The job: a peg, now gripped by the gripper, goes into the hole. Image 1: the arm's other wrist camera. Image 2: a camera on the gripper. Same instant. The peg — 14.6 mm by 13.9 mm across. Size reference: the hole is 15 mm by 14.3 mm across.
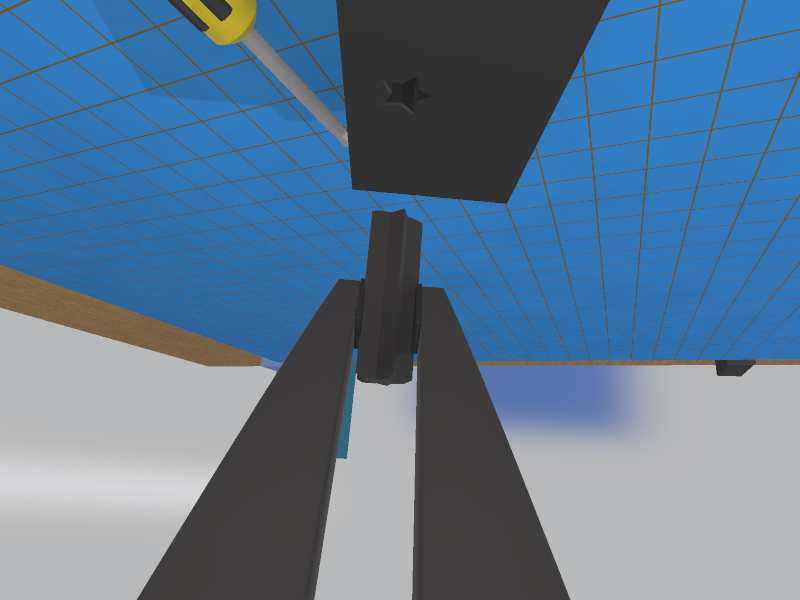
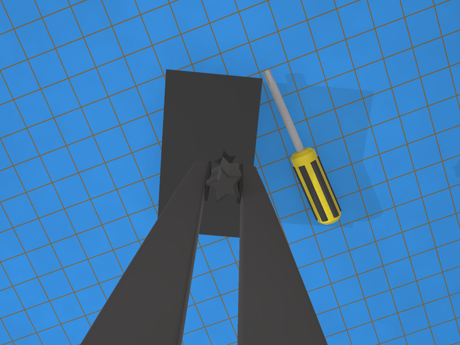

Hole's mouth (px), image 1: (406, 95)
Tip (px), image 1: (395, 217)
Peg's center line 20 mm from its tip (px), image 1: (389, 285)
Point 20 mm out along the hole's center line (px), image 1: (400, 151)
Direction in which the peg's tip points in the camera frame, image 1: [0.07, -0.94, 0.32]
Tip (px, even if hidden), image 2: (226, 170)
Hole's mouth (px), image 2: (226, 162)
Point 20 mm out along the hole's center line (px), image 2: (226, 165)
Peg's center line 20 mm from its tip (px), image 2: (225, 175)
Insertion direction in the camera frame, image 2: [-0.01, -0.14, 0.99]
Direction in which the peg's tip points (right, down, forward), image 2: [0.00, -0.15, 0.99]
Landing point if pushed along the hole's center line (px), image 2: (226, 162)
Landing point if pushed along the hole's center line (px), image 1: (406, 95)
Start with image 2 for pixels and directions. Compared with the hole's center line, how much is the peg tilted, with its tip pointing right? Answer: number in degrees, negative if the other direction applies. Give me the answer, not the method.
0
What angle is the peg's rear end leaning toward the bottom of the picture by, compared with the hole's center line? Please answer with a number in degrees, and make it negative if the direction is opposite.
0
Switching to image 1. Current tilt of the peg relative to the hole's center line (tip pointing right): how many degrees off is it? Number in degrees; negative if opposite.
0
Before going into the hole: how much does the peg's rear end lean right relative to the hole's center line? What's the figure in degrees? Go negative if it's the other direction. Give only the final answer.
0
